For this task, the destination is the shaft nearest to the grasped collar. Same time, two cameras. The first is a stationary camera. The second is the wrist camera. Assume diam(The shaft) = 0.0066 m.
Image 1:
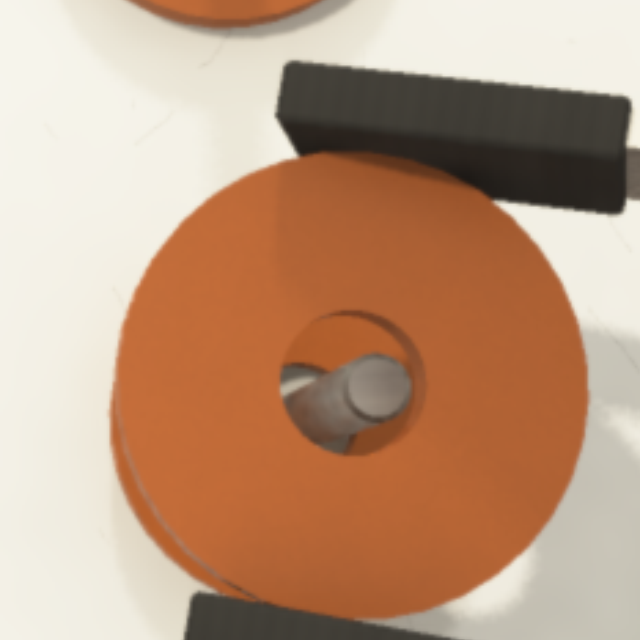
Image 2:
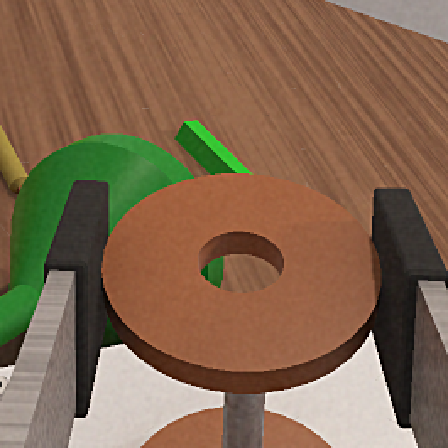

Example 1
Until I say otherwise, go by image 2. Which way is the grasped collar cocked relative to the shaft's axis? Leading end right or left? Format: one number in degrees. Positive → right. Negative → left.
1
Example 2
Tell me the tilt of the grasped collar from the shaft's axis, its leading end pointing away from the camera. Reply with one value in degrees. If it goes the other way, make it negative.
0
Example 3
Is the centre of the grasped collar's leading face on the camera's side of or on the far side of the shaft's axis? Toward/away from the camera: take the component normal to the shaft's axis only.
Far side
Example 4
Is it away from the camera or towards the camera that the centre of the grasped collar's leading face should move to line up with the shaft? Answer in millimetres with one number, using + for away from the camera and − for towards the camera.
-3.9
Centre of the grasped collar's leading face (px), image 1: [343, 387]
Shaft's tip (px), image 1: [377, 387]
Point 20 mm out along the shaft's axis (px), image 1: [426, 366]
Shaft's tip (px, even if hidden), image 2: [247, 327]
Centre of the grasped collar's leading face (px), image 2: [240, 283]
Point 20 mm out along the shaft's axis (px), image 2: [251, 225]
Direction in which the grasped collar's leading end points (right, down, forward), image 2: [0.01, 0.89, 0.46]
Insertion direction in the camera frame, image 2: [0.00, 0.89, 0.46]
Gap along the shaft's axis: 4.9 mm
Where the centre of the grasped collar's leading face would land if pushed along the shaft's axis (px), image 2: [239, 307]
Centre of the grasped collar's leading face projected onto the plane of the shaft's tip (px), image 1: [333, 391]
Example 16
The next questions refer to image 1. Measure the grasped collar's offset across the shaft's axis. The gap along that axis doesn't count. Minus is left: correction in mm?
4.1 mm
